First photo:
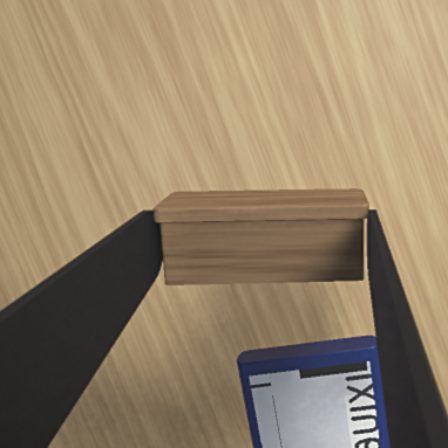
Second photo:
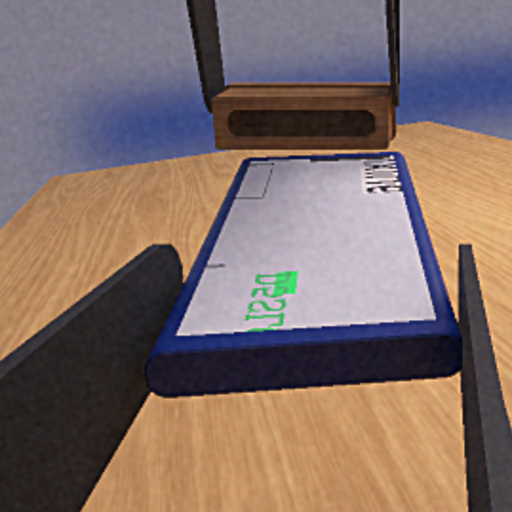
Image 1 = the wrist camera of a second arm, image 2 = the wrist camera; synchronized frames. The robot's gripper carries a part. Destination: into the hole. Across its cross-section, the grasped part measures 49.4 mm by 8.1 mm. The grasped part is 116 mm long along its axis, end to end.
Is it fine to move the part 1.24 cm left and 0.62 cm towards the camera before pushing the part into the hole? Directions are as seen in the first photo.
No. Swing the part's rear end 7° left, pivoting on its leading end. Then make that move, and push it straight in.
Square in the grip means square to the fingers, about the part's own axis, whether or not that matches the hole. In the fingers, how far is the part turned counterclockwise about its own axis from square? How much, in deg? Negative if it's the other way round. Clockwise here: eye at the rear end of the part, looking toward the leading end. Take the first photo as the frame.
1
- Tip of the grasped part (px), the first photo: (307, 348)
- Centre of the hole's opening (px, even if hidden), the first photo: (267, 270)
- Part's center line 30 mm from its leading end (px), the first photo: (318, 422)
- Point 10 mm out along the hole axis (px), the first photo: (268, 300)
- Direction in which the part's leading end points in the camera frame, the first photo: [-0.12, -0.97, -0.21]
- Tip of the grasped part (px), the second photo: (323, 167)
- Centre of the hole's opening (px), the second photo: (300, 123)
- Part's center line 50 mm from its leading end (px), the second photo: (319, 222)
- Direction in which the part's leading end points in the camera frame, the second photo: [-0.11, -0.26, 0.96]
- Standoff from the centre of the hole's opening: 3.20 cm
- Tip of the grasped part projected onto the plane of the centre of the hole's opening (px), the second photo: (336, 143)
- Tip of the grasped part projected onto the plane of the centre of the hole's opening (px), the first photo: (305, 261)
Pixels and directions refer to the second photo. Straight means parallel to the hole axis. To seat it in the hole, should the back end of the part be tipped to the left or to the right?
left
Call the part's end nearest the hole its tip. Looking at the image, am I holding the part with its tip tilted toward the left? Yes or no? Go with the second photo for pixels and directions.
Yes
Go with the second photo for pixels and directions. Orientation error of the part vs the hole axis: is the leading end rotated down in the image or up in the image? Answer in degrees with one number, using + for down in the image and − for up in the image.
-1
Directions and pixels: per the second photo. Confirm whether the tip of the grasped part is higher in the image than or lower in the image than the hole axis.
Lower
